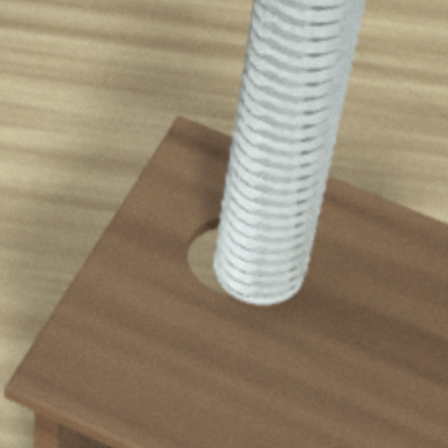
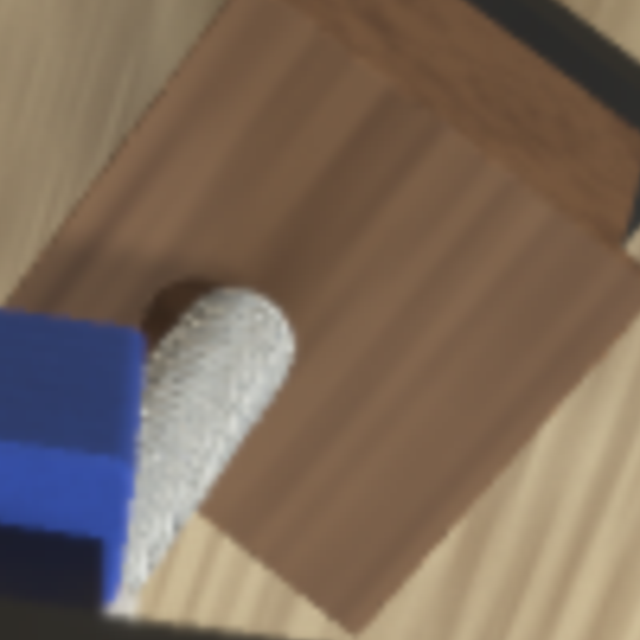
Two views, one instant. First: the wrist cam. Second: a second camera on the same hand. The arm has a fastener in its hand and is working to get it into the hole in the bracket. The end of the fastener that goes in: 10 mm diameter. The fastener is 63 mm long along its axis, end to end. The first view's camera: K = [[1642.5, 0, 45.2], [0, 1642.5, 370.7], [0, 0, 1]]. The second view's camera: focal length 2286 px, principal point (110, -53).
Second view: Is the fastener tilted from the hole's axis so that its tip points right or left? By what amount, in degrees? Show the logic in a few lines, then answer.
Tip at (240, 339)
20 mm back along its center line: (165, 438)
If it were straight, that would be at (178, 438)
The difference has a component of 12.2 px left
At about 12.42 px/mm, that's 12.2 / 12.42 = 1.0 mm
Its tail end leans asin(1.0 / 20) = 3° that way, so its tip points right
Answer: right, 3°
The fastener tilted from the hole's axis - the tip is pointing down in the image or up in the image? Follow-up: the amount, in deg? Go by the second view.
up, 1°
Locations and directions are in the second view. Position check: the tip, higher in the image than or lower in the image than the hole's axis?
higher
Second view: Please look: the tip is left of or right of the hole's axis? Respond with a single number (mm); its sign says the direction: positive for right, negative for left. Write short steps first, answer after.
Tip at (240, 339), hole at (200, 337)
Gap along the axis ≈ 2.7 mm
Pushed straight in, it lands at (247, 328)
Its miss has a component of 46.9 px right
Scale that way ≈ 11.14 px/mm
Offset = 46.9 / 11.14 = 4.2 mm
Answer: 4.2
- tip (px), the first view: (259, 270)
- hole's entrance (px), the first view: (236, 255)
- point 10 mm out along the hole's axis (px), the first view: (248, 198)
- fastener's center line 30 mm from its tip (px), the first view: (296, 67)
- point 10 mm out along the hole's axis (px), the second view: (170, 383)
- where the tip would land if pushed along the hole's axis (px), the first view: (255, 285)
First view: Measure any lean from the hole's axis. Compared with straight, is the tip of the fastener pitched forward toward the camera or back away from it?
The tip is pitched forward toward the camera.
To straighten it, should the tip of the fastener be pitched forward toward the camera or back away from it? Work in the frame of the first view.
The tip should be pitched back away from the camera.
